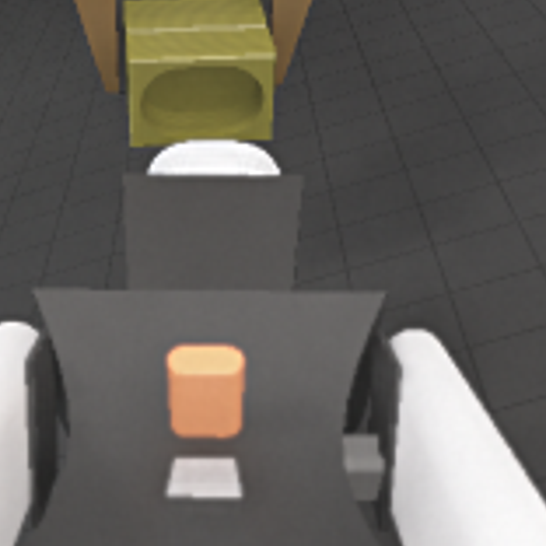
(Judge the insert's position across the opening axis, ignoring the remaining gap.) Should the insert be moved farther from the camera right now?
Yes

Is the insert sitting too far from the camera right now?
No

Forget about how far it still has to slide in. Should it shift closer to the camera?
No

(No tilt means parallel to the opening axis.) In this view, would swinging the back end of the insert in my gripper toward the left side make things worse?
Yes

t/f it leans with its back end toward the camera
false

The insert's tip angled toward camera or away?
toward
